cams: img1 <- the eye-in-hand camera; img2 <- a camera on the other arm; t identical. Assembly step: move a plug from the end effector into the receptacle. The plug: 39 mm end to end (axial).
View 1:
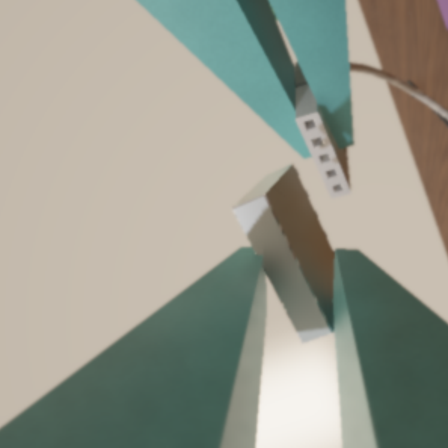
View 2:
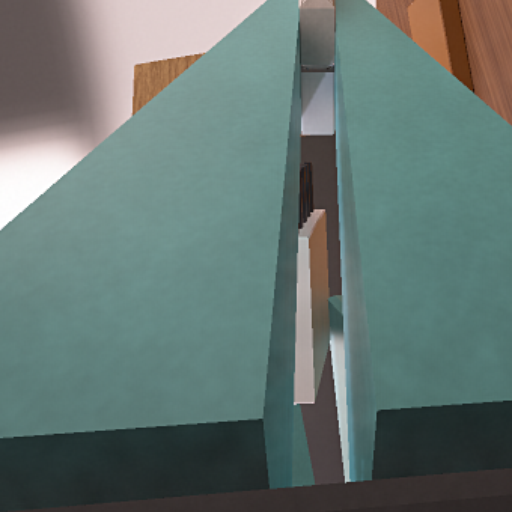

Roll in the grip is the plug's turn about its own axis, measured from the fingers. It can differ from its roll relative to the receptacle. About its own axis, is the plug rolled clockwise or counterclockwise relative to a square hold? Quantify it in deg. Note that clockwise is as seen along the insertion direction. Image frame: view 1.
26° counterclockwise

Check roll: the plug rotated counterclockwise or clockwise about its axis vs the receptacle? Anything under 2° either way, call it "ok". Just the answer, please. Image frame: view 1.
counterclockwise

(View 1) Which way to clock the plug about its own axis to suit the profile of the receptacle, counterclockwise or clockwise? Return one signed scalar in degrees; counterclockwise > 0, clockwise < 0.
-7

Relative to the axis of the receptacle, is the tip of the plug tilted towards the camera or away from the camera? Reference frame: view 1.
away

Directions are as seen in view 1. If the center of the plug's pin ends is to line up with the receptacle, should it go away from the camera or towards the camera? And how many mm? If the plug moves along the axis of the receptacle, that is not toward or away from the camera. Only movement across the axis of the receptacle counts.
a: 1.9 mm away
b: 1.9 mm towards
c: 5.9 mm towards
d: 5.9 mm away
b

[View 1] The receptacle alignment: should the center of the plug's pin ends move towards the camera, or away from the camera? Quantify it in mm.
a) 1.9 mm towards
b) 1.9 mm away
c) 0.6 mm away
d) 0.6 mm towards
a

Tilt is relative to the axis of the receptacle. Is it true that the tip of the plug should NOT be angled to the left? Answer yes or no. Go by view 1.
no

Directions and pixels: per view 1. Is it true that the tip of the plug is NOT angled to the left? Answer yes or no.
yes
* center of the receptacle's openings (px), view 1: (325, 158)
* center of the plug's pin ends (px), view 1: (314, 214)
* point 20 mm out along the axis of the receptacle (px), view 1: (328, 217)
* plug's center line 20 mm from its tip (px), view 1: (301, 240)
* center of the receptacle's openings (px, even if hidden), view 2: (317, 95)
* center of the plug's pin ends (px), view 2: (300, 167)
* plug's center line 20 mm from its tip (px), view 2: (304, 269)
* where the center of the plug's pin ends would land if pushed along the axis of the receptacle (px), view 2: (298, 93)
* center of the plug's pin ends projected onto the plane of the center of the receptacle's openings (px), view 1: (312, 165)
